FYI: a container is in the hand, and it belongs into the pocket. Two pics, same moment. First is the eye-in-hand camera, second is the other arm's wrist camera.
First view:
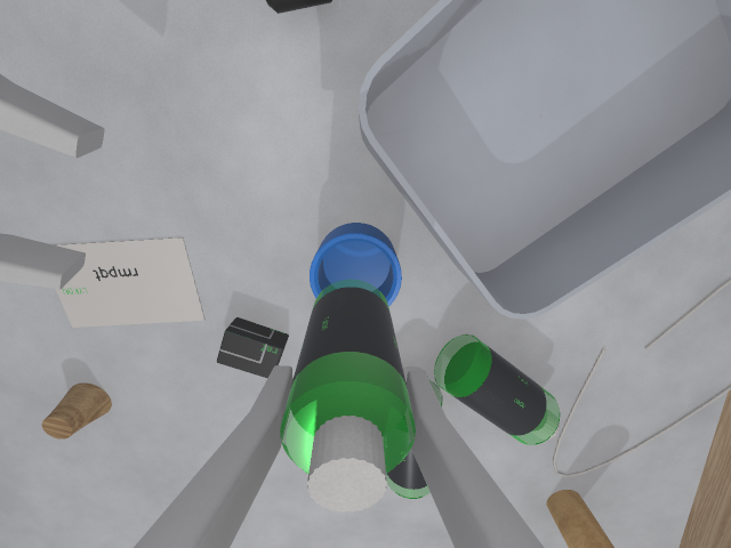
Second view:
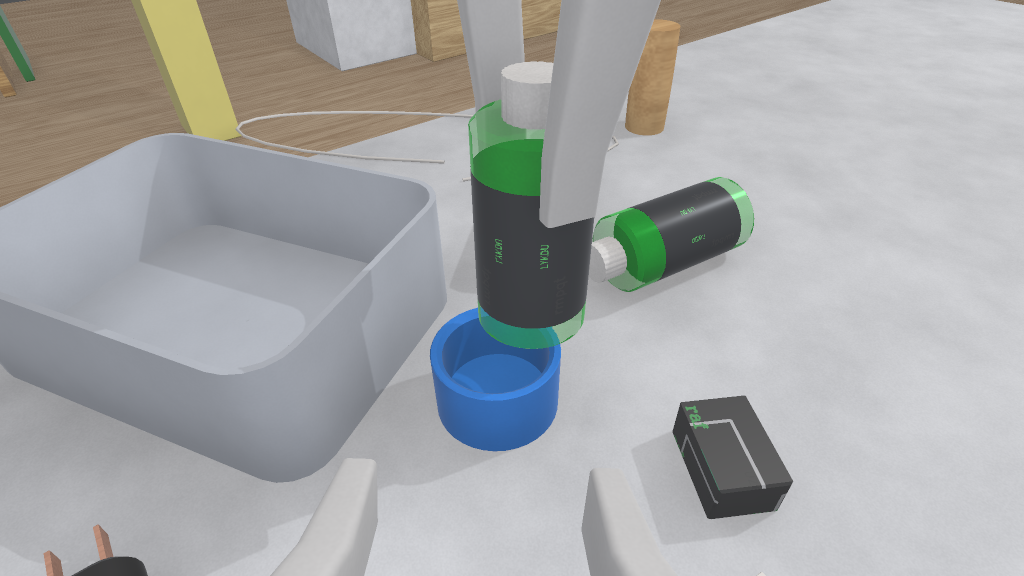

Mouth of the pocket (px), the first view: (355, 279)
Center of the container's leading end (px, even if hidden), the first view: (351, 312)
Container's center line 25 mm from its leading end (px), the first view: (350, 341)
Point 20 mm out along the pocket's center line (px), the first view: (354, 294)
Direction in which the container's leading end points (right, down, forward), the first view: [-0.03, -0.36, 0.93]
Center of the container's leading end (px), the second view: (531, 316)
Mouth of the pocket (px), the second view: (495, 348)
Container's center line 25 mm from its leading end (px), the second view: (532, 258)
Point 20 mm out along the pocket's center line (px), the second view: (493, 306)
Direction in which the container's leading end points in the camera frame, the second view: [0.00, 0.79, 0.61]
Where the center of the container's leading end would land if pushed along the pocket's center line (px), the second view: (530, 338)
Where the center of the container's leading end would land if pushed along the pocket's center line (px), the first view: (352, 303)
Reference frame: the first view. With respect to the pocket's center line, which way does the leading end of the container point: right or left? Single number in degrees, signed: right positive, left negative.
-2
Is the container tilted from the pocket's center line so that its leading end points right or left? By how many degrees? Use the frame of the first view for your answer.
2 degrees left
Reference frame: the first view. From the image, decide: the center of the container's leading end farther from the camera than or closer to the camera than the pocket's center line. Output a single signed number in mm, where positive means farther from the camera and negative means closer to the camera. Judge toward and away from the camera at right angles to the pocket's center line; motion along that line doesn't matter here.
+13.7
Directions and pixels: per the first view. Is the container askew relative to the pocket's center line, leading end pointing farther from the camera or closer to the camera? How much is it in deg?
1 degree closer
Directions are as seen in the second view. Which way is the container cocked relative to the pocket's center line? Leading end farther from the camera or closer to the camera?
Closer
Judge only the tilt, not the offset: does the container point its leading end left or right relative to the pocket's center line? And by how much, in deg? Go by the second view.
0 degrees
